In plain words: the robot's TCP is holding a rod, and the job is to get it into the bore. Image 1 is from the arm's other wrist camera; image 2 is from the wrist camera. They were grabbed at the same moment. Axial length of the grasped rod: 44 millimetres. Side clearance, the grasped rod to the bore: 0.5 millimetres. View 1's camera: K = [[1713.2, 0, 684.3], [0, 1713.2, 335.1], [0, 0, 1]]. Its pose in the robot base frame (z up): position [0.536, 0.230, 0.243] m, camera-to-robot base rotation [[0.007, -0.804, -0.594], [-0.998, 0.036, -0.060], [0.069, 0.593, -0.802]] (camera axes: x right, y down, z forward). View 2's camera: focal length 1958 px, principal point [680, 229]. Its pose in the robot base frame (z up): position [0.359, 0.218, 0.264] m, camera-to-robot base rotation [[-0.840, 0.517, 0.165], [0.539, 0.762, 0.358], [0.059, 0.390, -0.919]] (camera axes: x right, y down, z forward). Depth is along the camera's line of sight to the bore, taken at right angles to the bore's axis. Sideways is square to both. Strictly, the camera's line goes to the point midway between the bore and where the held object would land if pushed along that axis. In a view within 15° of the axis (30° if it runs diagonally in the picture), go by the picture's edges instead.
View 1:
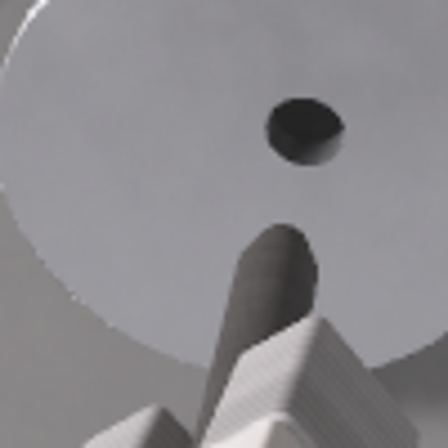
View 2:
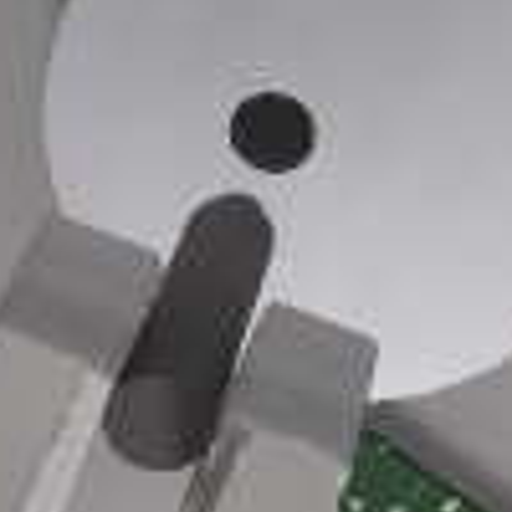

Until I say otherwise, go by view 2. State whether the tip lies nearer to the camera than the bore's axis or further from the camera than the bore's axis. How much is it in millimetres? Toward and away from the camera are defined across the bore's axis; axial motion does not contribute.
0.2 mm nearer
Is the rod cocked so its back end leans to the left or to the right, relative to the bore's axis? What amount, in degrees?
0 degrees
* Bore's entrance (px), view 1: [305, 132]
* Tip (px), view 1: [283, 244]
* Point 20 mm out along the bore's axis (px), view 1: [286, 218]
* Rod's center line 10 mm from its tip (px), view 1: [272, 295]
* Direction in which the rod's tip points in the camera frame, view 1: [-0.07, -0.59, 0.80]
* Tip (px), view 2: [238, 217]
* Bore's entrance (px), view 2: [272, 133]
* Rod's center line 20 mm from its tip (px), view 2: [205, 300]
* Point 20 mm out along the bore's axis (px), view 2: [247, 199]
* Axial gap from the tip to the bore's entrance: 25.3 mm
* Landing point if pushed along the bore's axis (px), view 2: [271, 131]
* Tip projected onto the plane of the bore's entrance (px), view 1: [307, 132]
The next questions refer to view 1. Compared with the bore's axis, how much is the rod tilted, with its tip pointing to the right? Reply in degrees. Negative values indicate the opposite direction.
0
